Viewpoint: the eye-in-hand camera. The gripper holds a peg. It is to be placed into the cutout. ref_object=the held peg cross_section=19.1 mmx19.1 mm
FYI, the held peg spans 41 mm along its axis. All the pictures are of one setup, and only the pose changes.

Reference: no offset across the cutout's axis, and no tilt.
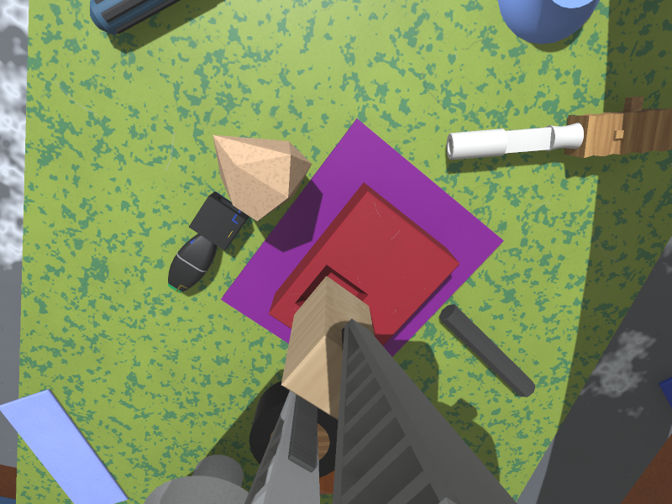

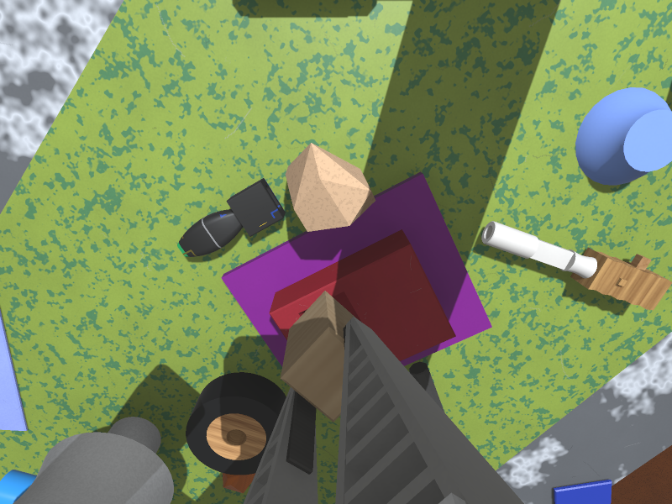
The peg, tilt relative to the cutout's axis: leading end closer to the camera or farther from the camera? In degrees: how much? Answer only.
farther, 11 degrees
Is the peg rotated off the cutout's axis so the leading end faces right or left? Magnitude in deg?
left, 2 degrees
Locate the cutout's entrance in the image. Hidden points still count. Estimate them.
(333,322)
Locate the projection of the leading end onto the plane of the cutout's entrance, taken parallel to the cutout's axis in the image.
(326,312)

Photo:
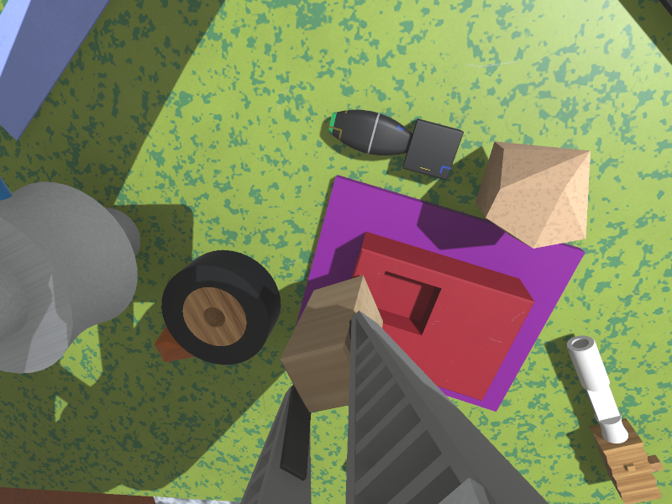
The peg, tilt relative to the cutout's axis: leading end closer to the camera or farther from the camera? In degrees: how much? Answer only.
closer, 2 degrees
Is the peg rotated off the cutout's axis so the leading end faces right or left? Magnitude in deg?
right, 1 degree
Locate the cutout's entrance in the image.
(404,304)
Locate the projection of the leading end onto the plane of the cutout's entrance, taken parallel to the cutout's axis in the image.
(349,303)

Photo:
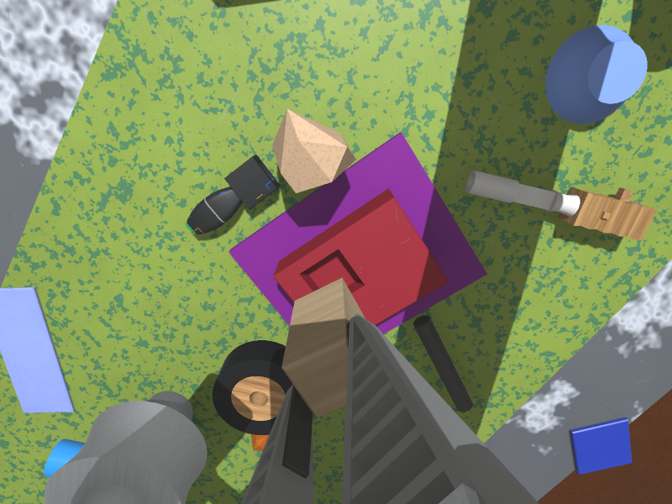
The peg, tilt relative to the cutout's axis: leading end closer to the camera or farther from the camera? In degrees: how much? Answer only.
farther, 1 degree
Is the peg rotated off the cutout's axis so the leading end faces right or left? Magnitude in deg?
left, 1 degree
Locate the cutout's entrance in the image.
(332,279)
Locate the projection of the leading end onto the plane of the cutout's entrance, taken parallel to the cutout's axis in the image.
(332,279)

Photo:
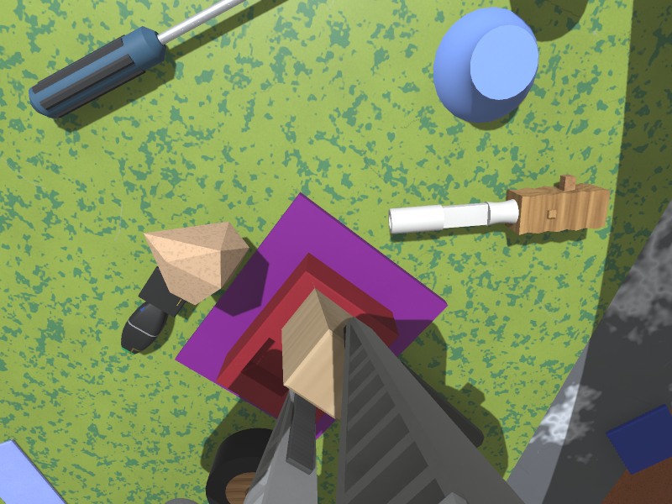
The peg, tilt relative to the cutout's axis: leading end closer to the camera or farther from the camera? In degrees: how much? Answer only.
farther, 11 degrees
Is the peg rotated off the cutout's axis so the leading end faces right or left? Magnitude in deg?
left, 6 degrees
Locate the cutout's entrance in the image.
(275,368)
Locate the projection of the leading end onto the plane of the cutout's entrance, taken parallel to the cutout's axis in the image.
(318,317)
